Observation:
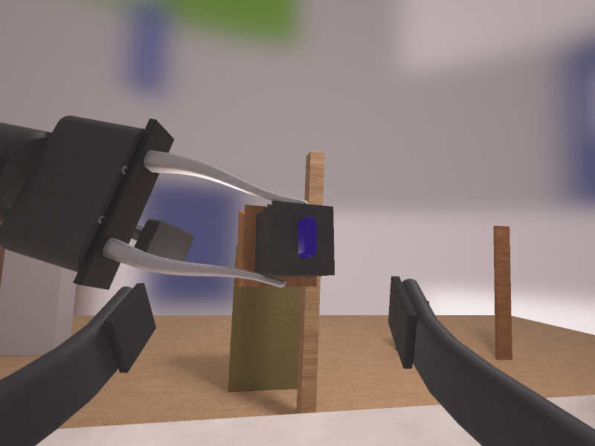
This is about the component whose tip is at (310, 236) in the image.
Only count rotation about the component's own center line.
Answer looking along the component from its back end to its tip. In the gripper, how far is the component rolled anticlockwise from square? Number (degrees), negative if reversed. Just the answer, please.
-17
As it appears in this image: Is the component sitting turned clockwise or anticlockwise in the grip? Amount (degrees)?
17° anticlockwise
